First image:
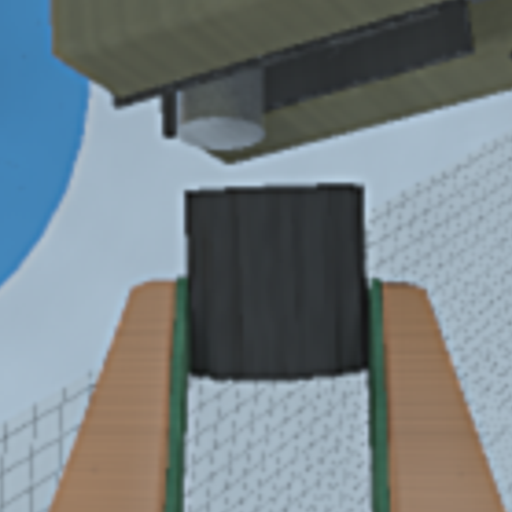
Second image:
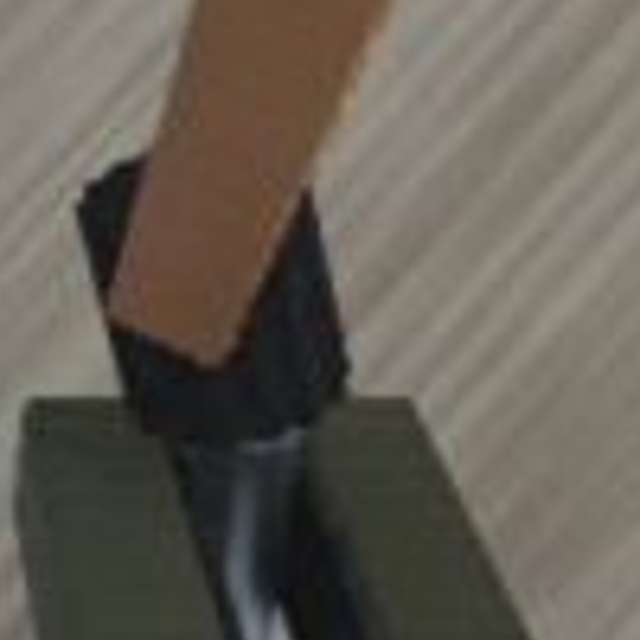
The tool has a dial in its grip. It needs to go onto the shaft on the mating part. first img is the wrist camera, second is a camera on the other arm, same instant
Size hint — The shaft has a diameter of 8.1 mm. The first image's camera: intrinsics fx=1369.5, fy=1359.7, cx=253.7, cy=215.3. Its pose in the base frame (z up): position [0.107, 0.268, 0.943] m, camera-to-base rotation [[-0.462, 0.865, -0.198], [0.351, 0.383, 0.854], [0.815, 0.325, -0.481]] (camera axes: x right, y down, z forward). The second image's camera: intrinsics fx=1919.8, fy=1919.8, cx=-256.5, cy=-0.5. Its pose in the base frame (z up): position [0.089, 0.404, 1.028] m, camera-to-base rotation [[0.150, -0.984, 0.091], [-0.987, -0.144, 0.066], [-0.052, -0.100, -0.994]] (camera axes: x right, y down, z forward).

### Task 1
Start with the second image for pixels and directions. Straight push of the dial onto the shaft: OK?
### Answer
No. Tilt the dial's back end 18° to the right, pivoting on its leading end. Move the dial 0.8 mm to the right and 4.7 mm further from the camera. Then slide it straight on.
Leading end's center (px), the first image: [273, 187]
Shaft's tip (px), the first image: [220, 134]
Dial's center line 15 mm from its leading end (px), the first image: [279, 351]
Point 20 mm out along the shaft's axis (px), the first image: [220, 345]
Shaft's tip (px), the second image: [246, 418]
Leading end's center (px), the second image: [237, 390]
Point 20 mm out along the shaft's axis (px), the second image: [274, 185]
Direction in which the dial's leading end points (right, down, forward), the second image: [0.28, 0.93, 0.25]
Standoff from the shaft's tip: 5.3 mm
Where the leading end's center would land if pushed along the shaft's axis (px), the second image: [230, 451]
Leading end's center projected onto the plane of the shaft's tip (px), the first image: [272, 133]

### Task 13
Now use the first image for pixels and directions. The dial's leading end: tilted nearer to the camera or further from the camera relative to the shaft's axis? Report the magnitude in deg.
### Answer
Nearer, 18°
